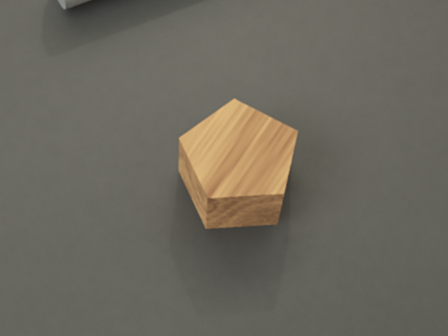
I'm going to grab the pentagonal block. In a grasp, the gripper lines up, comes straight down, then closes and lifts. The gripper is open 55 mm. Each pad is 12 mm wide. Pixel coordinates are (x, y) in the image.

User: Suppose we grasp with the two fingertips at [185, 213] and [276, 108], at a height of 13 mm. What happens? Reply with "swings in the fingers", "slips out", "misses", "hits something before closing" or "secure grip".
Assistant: secure grip
